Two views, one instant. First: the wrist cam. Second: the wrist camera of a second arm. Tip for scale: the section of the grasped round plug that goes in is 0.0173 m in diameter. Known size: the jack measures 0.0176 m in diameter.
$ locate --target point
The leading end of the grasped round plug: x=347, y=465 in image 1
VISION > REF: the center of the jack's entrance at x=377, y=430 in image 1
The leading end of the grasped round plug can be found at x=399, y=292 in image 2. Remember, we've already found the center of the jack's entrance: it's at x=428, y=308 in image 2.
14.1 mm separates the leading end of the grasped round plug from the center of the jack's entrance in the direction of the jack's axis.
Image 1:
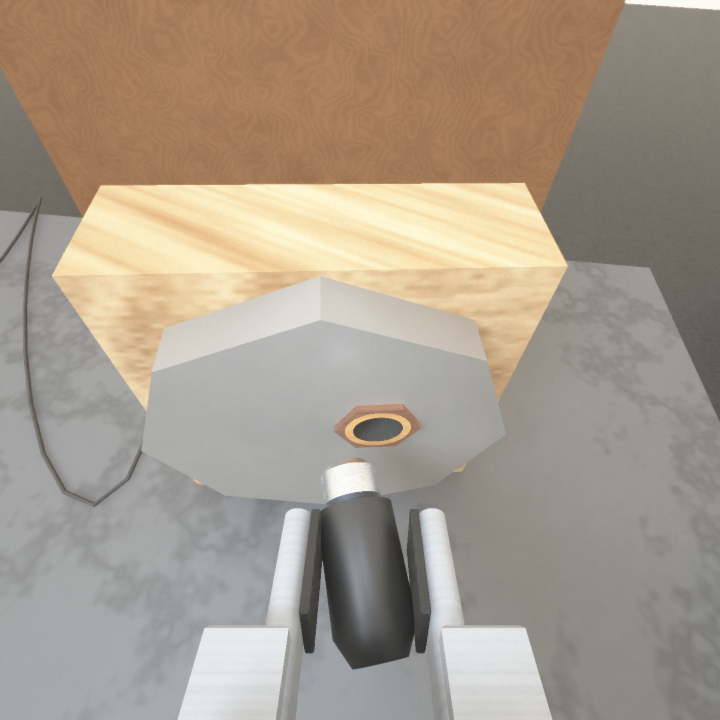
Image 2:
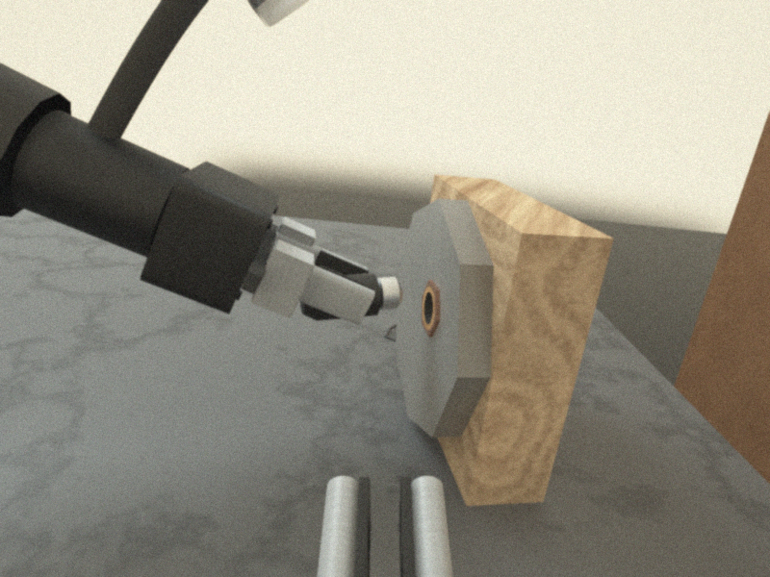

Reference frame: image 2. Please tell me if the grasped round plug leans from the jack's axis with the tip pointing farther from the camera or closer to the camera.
Farther
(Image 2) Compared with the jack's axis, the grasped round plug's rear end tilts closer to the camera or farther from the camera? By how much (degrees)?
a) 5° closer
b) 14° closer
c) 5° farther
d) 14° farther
a
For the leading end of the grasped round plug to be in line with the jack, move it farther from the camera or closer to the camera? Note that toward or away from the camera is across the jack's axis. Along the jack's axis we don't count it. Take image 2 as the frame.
Closer
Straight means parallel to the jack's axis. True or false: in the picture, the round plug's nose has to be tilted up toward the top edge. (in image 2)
False
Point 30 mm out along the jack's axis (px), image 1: x=386, y=517
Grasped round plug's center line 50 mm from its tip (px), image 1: x=378, y=650
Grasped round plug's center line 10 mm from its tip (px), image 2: x=381, y=293
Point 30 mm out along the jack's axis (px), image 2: x=372, y=306
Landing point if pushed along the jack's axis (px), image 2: x=424, y=293
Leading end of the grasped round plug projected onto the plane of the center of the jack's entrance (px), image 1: x=345, y=426
